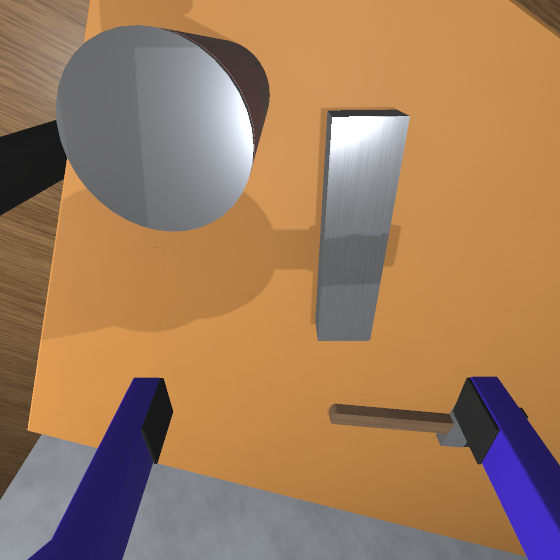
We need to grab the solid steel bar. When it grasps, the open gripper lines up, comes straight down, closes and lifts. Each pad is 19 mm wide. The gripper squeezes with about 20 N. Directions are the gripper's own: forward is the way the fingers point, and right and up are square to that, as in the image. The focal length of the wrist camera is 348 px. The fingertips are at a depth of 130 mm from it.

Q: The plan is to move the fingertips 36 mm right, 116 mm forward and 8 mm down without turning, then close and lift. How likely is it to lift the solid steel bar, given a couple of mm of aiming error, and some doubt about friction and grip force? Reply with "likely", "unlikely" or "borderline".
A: unlikely

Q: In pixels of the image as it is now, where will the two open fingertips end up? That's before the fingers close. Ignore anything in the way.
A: (273, 258) and (436, 257)
